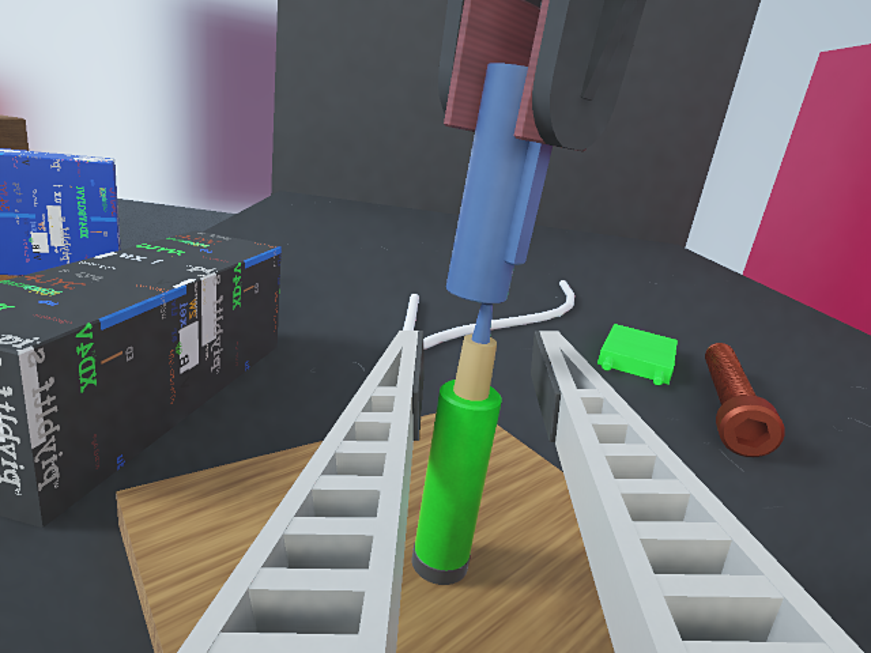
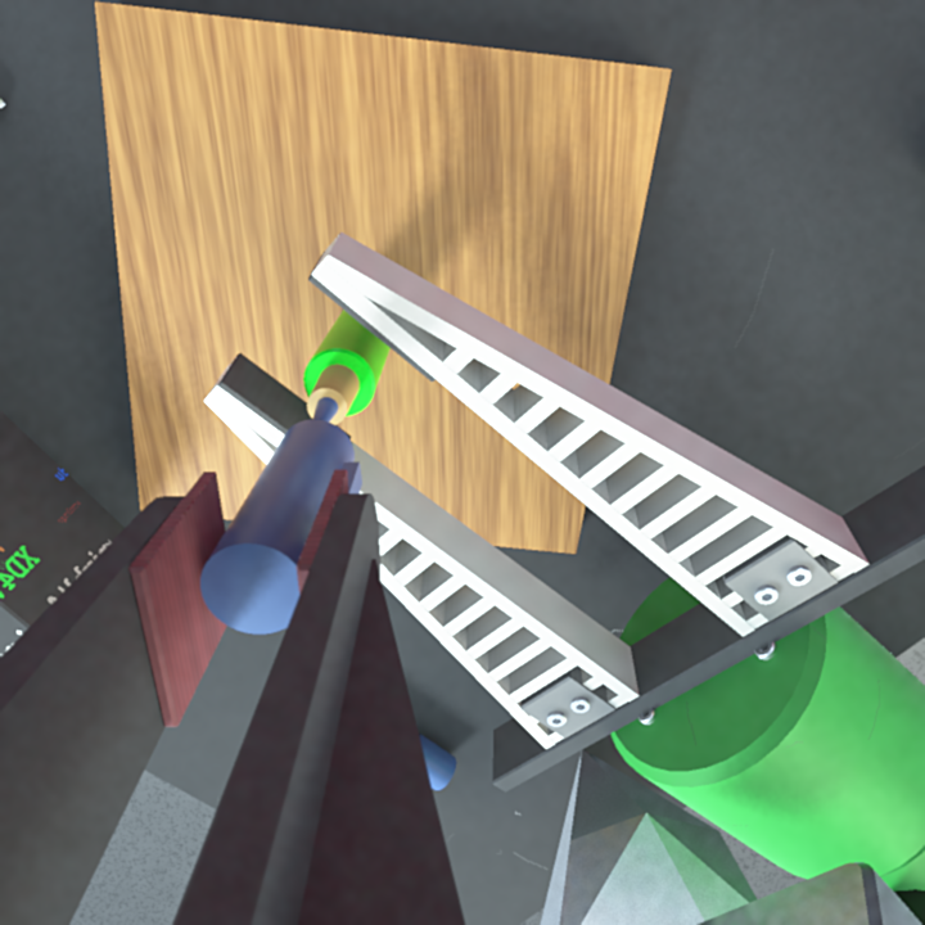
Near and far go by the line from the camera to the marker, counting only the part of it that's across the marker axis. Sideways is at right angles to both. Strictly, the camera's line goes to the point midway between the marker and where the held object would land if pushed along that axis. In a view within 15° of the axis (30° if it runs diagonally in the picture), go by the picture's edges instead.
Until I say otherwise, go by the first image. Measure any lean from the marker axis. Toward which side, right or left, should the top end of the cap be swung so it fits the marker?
left
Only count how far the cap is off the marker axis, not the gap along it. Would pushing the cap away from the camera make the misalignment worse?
No
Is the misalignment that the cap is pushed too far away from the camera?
No
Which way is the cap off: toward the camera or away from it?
Toward the camera, 3 mm.
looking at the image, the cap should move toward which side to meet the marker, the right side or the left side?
the right side
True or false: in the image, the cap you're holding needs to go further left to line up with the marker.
False
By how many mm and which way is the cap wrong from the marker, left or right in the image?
3 mm left
